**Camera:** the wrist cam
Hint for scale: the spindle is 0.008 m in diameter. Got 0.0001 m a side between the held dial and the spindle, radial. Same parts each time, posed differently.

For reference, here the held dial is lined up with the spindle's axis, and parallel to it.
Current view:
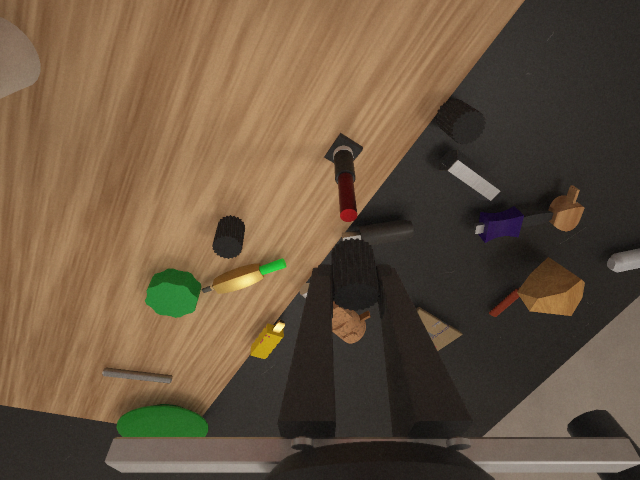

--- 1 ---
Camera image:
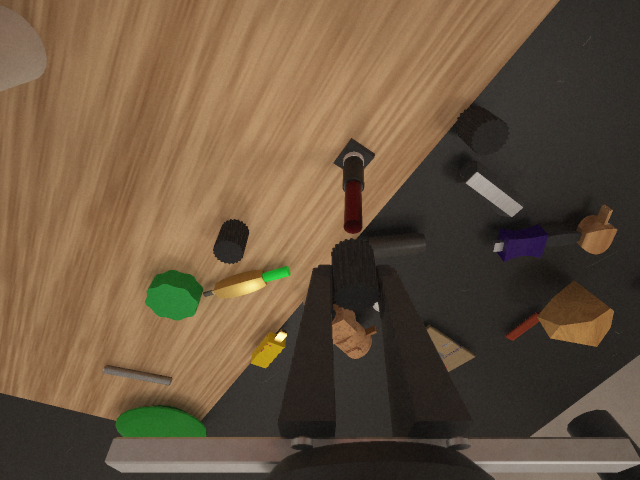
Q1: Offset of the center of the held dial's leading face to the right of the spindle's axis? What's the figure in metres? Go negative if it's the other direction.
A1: -0.0002

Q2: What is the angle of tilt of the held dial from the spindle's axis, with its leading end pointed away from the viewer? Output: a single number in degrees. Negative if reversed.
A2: -1

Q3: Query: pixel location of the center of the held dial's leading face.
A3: (352, 253)

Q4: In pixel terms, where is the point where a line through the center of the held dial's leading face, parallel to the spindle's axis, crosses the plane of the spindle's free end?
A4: (352, 233)

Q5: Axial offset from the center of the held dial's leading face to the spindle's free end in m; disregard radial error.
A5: 0.0117 m

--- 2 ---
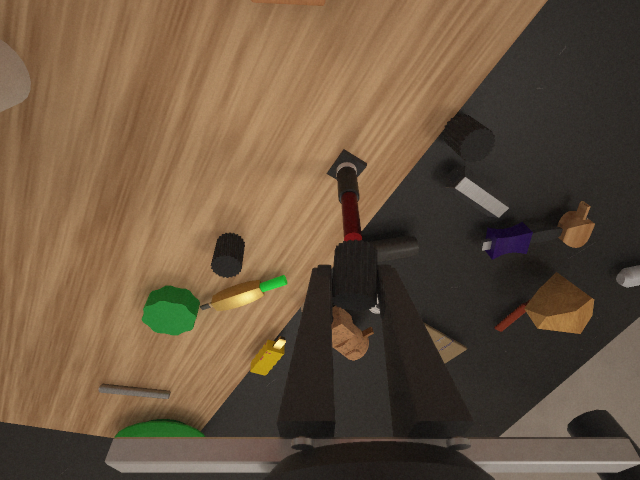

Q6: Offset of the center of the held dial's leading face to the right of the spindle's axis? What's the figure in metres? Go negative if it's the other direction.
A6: +0.0007

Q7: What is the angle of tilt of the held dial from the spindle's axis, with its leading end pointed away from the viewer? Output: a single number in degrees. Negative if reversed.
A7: -12

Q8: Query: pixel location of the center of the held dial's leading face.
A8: (356, 250)

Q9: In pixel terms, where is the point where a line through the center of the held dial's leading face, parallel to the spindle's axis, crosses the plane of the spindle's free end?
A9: (354, 231)

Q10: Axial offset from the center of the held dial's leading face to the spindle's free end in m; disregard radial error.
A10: 0.0116 m

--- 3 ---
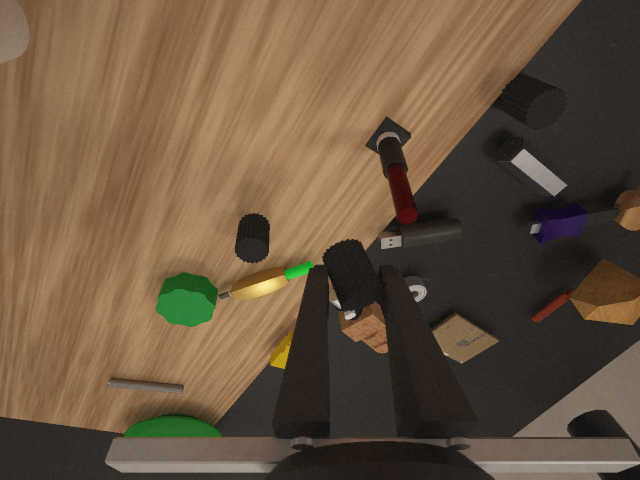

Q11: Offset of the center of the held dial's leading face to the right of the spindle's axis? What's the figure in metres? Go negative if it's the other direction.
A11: -0.0271

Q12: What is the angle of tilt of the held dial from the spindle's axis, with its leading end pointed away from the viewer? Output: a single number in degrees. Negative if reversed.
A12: -13

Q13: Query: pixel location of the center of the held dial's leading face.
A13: (342, 252)

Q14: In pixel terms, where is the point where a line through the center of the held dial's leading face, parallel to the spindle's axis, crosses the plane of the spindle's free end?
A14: (341, 245)

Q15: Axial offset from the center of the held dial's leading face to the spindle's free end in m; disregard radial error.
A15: 0.0037 m

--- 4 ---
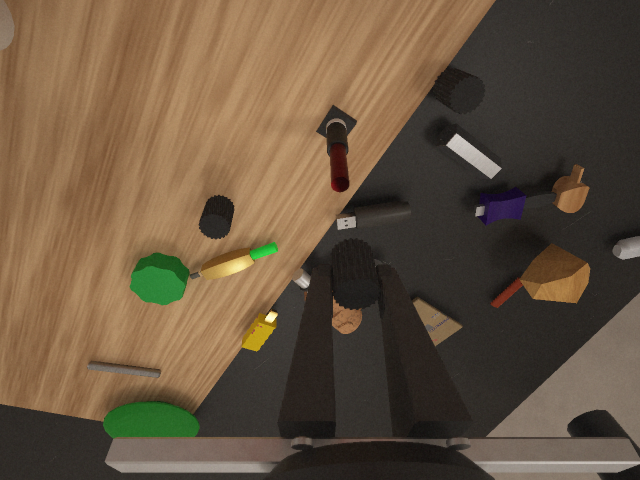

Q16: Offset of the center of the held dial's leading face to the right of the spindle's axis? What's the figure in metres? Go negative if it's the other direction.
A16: +0.0022

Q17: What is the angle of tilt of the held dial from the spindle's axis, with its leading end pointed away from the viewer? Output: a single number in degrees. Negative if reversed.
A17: +4

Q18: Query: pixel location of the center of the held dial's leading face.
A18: (351, 254)

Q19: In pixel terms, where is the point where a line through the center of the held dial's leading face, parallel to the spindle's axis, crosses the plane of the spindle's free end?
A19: (347, 215)

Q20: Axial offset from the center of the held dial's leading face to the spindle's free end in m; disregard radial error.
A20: 0.0250 m

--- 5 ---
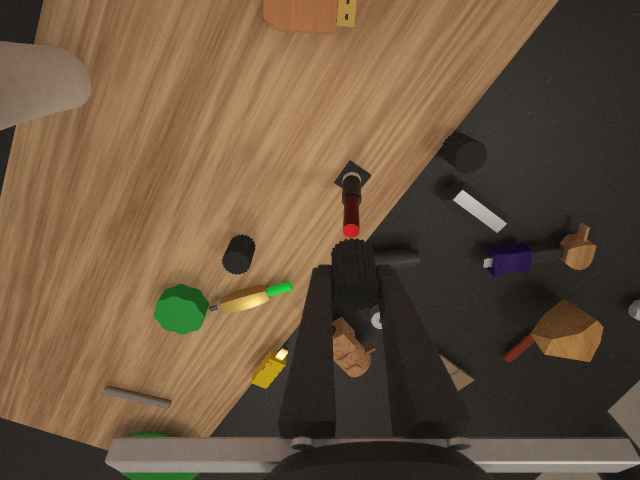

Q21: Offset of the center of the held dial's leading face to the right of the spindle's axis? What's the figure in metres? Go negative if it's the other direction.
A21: +0.0006

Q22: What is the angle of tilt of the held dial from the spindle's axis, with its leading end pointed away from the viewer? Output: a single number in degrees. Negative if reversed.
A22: -9

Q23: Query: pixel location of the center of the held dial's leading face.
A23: (352, 253)

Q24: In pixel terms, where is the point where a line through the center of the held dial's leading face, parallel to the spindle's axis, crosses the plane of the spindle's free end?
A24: (352, 220)

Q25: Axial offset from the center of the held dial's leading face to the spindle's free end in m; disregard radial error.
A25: 0.0241 m

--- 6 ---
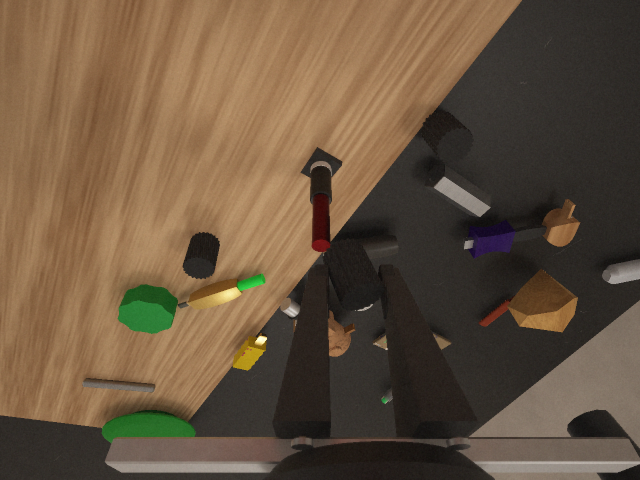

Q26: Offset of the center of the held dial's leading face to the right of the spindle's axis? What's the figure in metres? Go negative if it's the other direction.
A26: +0.0088

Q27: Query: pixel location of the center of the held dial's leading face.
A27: (342, 253)

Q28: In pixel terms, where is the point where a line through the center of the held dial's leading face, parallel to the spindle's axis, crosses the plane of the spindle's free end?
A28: (342, 243)

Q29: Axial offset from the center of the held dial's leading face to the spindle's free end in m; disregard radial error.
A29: 0.0055 m

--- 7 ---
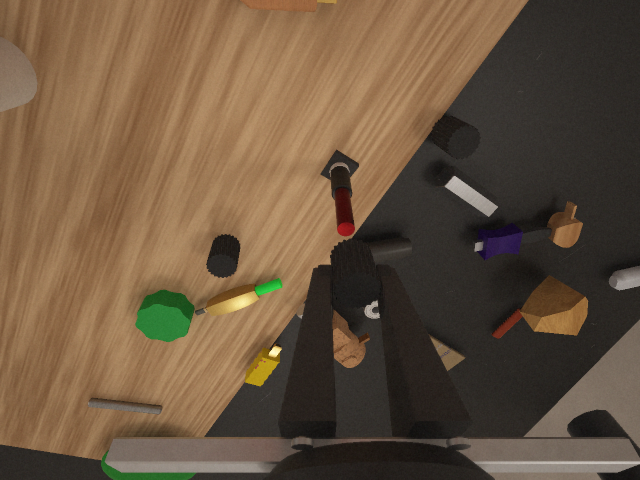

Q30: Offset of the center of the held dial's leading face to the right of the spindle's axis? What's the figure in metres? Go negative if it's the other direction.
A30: +0.0007

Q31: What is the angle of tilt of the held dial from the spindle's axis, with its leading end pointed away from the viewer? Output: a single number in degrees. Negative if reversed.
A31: +8

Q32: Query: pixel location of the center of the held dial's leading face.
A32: (350, 255)

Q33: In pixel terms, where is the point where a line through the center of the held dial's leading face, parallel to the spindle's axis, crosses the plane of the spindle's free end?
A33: (347, 231)

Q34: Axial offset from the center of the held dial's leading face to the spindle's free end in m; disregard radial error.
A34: 0.0164 m
